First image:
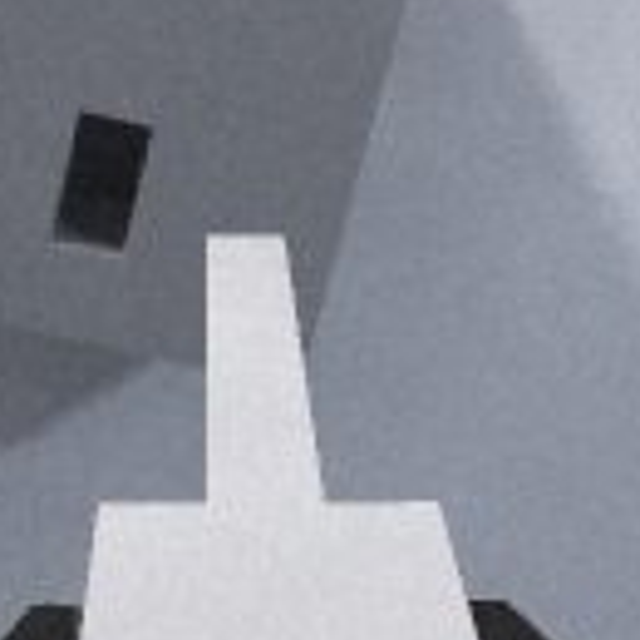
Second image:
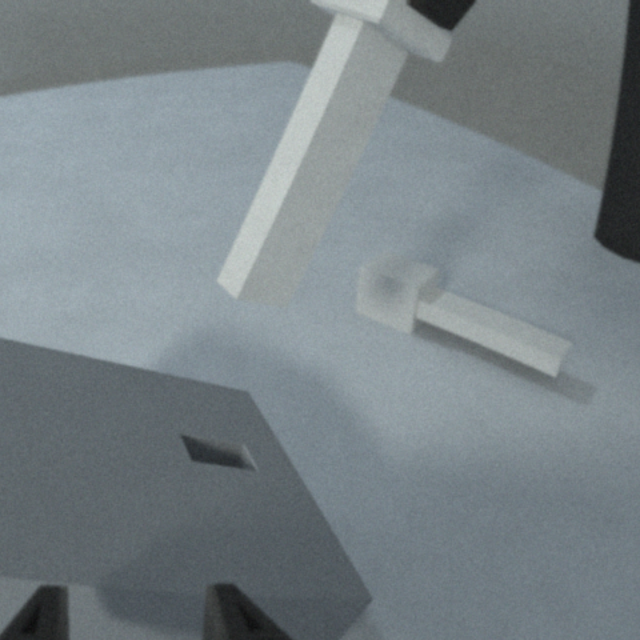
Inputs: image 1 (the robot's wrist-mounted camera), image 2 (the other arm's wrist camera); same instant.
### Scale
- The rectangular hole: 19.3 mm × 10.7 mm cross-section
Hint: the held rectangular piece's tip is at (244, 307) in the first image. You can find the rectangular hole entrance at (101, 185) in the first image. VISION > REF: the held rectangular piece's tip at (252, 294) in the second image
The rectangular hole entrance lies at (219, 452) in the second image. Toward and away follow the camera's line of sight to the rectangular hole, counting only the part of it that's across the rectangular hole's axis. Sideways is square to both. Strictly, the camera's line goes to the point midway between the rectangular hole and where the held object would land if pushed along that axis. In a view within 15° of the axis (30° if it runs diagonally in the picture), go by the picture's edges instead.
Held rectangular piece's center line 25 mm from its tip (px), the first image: (249, 391)
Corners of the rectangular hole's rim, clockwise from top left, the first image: (79, 111), (153, 129), (123, 257), (50, 240)
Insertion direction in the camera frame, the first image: [0.00, -0.23, 0.97]
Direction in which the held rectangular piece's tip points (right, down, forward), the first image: [0.00, -0.23, 0.97]
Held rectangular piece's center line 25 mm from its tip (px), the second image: (293, 207)
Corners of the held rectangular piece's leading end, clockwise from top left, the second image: (216, 281), (266, 290), (286, 308), (236, 299)
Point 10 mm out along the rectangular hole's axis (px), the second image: (236, 421)
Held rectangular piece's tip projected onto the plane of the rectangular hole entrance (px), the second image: (196, 406)
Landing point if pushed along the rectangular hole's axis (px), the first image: (238, 217)
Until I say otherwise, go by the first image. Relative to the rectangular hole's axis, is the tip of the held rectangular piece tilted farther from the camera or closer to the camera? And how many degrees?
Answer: 0°
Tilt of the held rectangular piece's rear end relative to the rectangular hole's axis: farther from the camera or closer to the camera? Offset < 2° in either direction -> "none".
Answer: none
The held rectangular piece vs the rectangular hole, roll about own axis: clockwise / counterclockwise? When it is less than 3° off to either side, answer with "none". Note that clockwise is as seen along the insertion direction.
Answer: Counterclockwise
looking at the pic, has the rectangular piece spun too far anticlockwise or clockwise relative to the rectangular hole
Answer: anticlockwise
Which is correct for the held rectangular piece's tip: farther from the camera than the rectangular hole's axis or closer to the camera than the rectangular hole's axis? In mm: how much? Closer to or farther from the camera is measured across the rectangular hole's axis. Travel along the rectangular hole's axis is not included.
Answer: 3.1 mm farther
